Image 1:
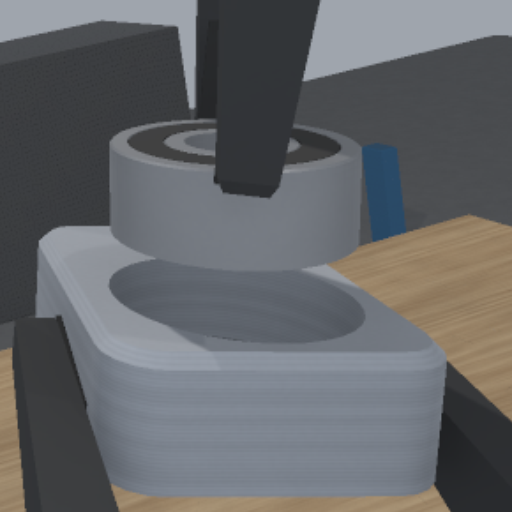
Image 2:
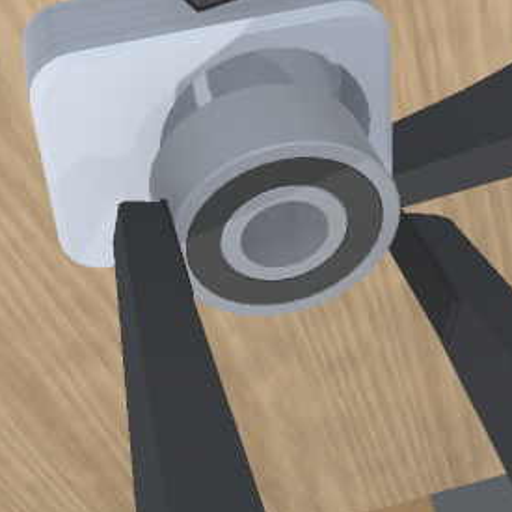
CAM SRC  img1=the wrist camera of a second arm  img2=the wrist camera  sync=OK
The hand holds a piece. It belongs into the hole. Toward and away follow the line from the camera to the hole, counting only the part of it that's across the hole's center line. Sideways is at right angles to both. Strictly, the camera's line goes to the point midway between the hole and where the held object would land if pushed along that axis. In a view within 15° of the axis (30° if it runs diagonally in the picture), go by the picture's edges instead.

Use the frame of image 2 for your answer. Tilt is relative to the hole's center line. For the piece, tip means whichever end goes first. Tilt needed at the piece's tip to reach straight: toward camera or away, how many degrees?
Away, 4°
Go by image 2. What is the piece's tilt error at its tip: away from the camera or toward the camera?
The tip is off by 4° toward the camera.
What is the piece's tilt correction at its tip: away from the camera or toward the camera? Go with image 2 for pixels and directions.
The tip needs 4° away from the camera.
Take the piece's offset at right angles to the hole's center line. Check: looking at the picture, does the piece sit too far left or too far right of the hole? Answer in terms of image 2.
Too far left
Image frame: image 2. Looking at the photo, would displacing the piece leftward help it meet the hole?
No
